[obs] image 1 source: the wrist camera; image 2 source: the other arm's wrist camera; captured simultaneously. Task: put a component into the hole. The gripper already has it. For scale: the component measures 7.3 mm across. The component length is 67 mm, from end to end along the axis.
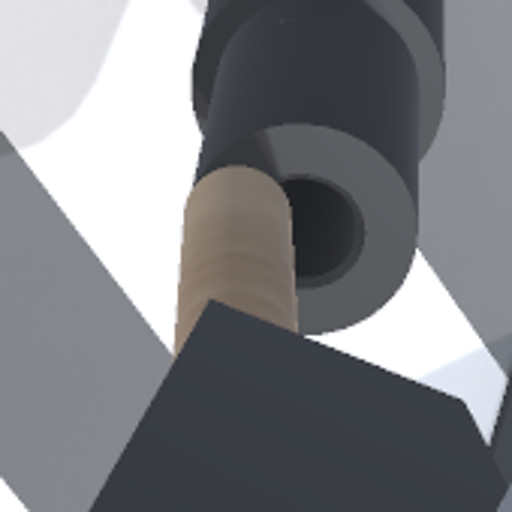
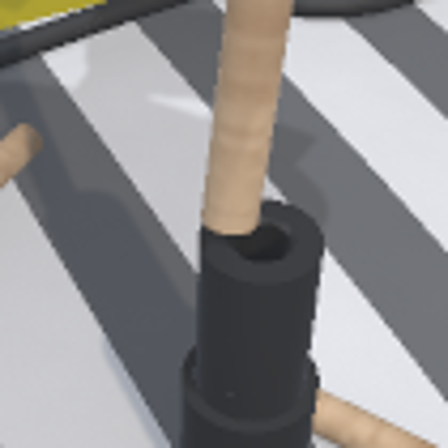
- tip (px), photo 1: x=237, y=217
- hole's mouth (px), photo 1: x=301, y=232
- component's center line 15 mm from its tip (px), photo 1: x=236, y=289
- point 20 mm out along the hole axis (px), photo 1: x=286, y=363
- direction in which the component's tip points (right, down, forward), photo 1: [-0.07, -0.38, 0.92]
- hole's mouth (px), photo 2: x=261, y=239
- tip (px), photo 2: x=229, y=217
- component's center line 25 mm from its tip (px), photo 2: x=254, y=44
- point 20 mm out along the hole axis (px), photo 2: x=271, y=112
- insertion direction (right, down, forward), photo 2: [0.02, 0.57, 0.82]
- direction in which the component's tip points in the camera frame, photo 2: [-0.06, 0.65, 0.76]
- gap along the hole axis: 2 mm
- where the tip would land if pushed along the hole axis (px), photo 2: x=229, y=226
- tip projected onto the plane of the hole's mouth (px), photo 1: x=239, y=208

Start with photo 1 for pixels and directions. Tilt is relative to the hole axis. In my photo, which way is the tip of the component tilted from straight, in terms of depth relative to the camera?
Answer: Away from the camera

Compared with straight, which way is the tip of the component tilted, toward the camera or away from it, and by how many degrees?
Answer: Away from the camera, 6.8°

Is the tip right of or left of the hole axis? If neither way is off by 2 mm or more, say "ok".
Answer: left

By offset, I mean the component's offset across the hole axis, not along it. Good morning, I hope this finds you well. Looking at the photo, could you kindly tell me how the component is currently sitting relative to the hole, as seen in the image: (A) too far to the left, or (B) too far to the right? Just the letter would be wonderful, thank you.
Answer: A

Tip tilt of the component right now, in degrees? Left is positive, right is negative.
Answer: +3.0°

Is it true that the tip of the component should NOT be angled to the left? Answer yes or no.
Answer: yes

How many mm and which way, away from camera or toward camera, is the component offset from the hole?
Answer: 1 mm toward the camera.

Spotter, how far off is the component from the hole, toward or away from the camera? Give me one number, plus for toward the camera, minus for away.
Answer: +1 mm

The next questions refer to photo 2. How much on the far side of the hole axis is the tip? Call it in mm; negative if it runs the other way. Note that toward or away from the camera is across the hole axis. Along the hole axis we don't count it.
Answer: 2

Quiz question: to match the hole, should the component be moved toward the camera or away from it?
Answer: Toward it

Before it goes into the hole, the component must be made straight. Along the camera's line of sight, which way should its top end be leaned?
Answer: Toward the camera

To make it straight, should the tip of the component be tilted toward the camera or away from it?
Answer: The tip should be tilted 6.1° away from the camera.
